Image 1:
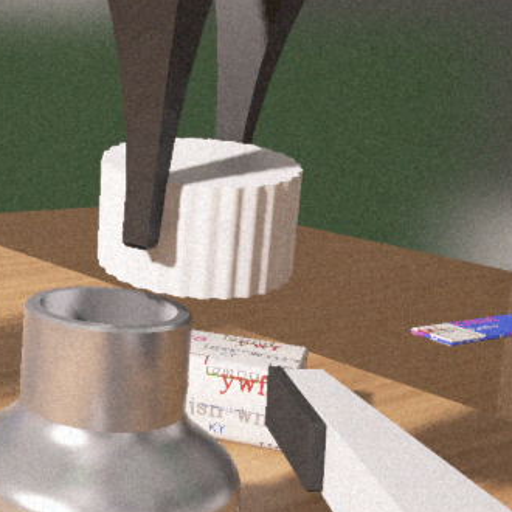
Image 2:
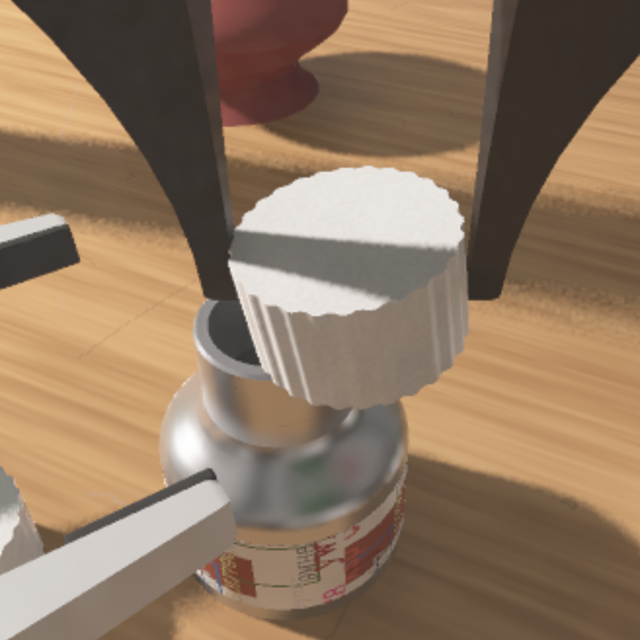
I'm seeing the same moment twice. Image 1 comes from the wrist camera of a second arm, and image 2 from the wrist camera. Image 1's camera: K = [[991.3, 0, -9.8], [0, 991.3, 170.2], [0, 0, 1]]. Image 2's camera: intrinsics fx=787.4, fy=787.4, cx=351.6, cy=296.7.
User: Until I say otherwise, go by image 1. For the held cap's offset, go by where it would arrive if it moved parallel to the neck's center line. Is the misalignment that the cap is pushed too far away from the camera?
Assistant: Yes
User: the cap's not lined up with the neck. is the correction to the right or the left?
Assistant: to the left
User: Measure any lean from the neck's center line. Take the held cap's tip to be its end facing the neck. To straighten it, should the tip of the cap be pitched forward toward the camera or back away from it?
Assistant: The tip should be pitched forward toward the camera.
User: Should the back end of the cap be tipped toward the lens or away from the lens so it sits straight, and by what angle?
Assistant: Away from the lens, 9°
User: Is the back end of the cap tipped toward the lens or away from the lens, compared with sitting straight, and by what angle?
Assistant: Toward the lens, 9°
